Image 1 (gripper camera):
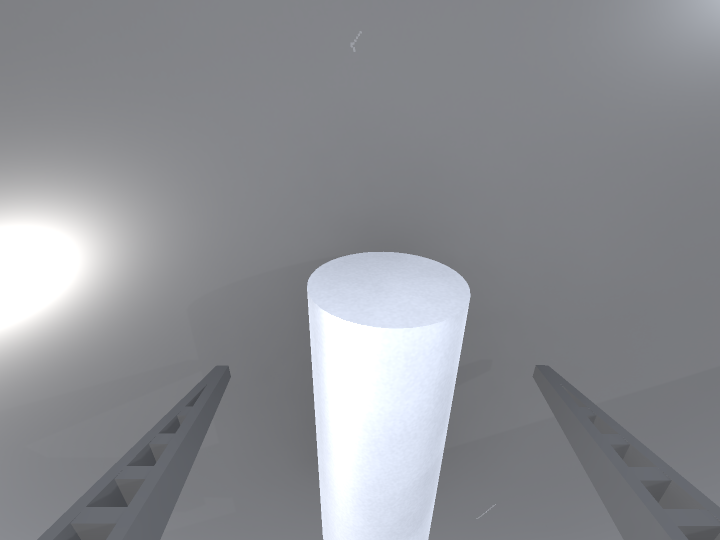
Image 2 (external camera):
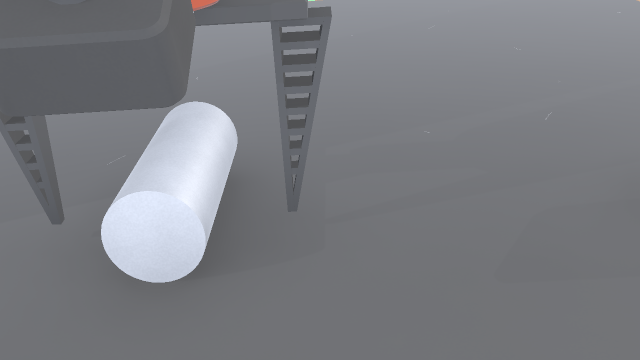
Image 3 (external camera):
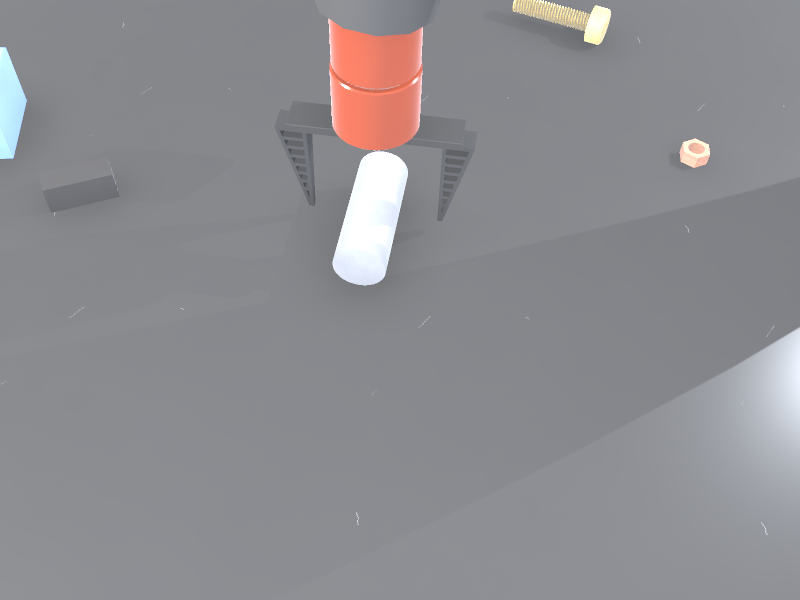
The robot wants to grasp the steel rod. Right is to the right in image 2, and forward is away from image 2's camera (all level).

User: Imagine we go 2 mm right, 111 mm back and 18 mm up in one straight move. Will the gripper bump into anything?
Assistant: No
